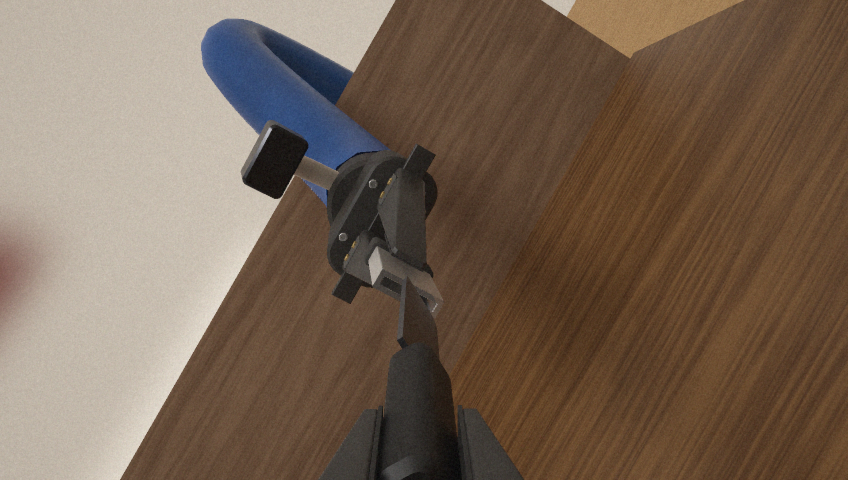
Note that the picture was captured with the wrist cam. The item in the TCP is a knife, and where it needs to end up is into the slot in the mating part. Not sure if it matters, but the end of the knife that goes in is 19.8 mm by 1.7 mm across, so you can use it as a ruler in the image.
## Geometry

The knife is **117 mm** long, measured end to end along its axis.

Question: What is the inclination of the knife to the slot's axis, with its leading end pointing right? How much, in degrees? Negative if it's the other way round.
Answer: 6.2
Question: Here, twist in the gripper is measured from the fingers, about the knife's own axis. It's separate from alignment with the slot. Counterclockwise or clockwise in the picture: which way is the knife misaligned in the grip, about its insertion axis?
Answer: counterclockwise
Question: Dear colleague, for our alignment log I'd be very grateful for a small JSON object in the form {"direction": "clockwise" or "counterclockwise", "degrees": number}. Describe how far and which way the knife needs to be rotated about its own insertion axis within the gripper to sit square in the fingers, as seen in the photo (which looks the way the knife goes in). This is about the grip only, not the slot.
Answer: {"direction": "clockwise", "degrees": 30.1}
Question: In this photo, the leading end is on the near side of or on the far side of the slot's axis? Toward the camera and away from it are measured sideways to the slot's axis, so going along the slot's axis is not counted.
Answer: Near side
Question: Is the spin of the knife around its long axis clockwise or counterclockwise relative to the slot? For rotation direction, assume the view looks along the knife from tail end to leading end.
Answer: Clockwise
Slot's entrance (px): (408, 294)
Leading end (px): (419, 297)
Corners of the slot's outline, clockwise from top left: (384, 276), (436, 303), (432, 311), (380, 284)
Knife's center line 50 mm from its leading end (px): (420, 353)
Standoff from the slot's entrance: 10.8 mm
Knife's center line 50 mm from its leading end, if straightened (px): (441, 352)
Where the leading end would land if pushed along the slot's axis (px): (416, 289)
